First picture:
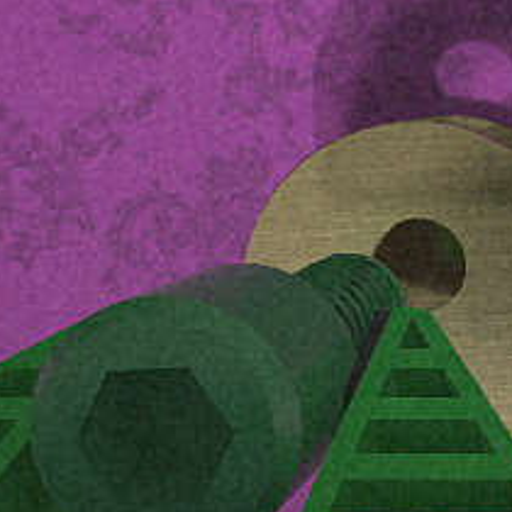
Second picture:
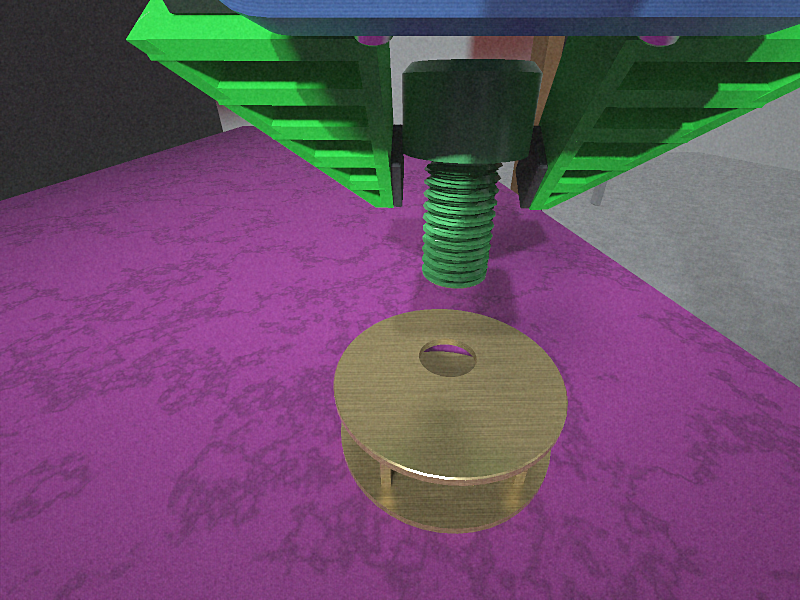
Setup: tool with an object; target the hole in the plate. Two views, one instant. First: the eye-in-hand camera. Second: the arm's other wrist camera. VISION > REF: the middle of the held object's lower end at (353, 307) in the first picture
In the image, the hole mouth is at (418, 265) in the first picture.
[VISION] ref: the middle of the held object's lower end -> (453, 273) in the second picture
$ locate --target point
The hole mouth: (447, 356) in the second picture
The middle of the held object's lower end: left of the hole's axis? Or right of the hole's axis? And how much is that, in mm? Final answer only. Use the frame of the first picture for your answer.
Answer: 0 mm

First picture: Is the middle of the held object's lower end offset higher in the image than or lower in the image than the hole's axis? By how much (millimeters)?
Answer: 0 mm

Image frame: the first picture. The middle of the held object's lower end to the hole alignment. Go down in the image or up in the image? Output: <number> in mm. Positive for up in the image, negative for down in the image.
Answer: 0

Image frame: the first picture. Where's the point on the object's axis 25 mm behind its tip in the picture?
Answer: (280, 354)

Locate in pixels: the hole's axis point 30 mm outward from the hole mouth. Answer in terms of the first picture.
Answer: (361, 302)

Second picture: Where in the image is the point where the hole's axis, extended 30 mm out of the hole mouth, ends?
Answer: (453, 282)

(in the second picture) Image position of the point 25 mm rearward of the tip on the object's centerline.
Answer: (460, 190)

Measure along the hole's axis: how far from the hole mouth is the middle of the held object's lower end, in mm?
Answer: 33 mm

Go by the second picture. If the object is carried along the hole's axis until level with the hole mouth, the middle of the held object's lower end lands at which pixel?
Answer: (447, 356)

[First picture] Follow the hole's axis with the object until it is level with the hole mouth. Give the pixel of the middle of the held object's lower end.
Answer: (418, 265)
